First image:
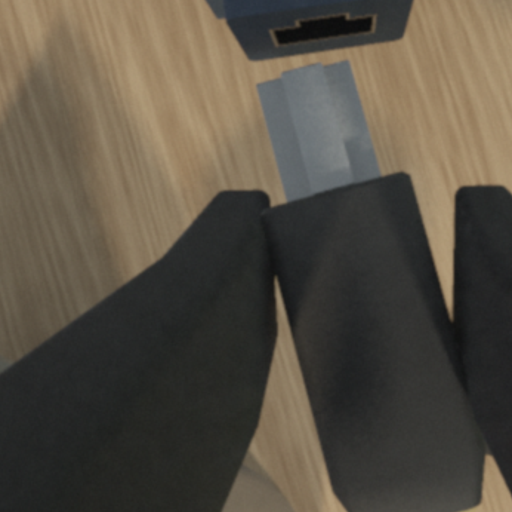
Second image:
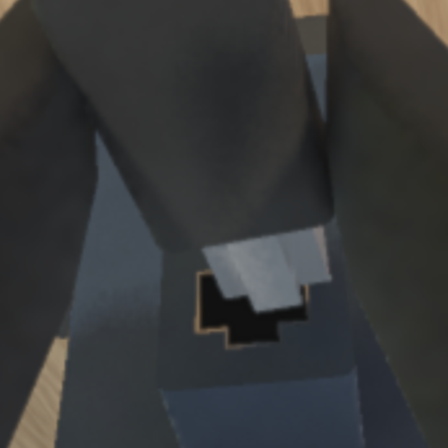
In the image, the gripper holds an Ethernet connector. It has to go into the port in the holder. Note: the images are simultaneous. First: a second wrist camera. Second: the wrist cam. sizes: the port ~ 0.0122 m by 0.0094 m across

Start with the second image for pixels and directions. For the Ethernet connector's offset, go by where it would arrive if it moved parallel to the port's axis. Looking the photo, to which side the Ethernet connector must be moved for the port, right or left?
Left

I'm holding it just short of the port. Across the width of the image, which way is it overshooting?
To the right.

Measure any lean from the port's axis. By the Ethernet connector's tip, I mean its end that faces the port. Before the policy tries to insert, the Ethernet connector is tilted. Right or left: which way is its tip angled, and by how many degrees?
Right, 6.5 degrees

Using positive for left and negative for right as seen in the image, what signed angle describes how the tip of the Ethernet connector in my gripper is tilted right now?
-6.5°

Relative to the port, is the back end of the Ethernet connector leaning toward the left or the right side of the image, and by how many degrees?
Toward the left side, 6.5 degrees
